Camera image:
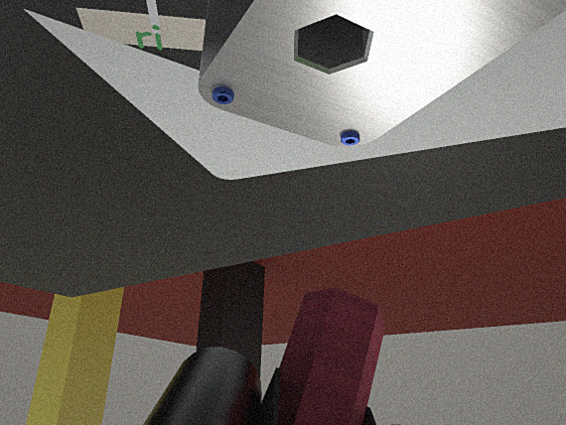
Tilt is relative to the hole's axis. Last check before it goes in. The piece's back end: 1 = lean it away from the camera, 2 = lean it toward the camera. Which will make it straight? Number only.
1
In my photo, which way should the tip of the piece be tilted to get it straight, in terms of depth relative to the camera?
Toward the camera
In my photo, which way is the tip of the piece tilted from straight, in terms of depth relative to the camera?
Away from the camera
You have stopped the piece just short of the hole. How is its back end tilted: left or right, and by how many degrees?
Left, 16°
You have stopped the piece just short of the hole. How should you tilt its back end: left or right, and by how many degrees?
Right, 16°
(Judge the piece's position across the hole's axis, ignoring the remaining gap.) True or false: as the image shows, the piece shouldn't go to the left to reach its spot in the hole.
False
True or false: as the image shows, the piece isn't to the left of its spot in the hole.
True
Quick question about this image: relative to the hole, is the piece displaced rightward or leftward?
It's displaced rightward.
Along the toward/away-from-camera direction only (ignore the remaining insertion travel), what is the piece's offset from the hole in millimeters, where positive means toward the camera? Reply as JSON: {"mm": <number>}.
{"mm": -4.2}
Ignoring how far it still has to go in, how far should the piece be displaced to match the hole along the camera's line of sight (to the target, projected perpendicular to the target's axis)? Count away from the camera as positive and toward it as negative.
-4.2 mm
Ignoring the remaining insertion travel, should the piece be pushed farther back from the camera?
No.
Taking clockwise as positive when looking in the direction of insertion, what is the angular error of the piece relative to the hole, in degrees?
-19°
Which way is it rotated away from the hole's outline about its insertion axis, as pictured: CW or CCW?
CCW
